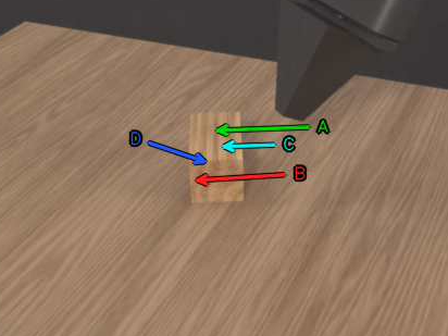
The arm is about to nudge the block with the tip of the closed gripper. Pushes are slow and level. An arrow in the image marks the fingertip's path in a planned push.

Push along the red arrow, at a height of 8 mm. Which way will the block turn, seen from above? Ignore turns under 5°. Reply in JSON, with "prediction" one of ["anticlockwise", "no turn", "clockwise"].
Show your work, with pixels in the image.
The push goes from (283, 174) to (197, 180).
In the image, it goes mostly left.
The center of mass is at (216, 155). Projected to the push's height, it's at (216, 165).
The push's line passes below the center of mass.
Pushing left, below the center of mass, turns it clockwise.
Answer: {"prediction": "clockwise"}
